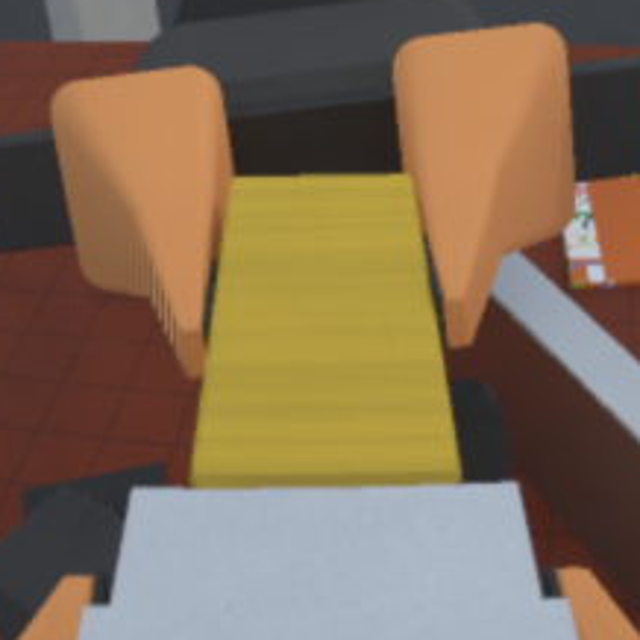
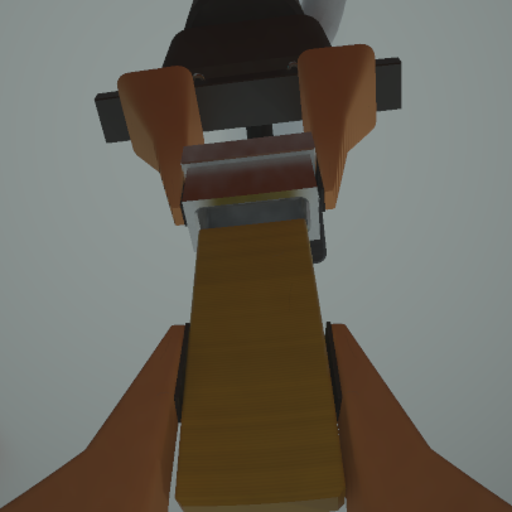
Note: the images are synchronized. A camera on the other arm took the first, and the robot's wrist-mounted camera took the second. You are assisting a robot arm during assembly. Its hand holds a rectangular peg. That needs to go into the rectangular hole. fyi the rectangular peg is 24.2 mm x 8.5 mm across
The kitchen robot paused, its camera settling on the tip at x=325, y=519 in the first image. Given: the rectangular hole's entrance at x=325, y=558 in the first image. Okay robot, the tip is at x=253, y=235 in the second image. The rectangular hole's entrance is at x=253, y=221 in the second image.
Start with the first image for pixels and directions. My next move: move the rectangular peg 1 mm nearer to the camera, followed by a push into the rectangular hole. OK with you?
Yes. It's already straight, so go ahead.
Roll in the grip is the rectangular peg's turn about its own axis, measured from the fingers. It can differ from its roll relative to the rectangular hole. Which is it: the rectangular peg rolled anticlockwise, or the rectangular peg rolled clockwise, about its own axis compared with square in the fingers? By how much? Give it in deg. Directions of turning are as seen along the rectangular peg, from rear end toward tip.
6° anticlockwise
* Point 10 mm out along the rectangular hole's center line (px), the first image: x=324, y=484
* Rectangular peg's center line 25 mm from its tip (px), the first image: x=324, y=364
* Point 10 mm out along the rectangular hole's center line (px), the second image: x=253, y=249
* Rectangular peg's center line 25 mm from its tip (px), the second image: x=256, y=317
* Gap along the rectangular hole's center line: 6 mm
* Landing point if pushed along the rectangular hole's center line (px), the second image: x=253, y=219
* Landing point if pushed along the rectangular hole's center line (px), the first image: x=326, y=564
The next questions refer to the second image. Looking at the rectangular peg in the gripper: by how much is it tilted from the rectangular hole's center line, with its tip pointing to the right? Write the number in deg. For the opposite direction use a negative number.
0
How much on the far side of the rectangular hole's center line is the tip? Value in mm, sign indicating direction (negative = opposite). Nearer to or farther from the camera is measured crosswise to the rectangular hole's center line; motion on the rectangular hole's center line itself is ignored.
-1
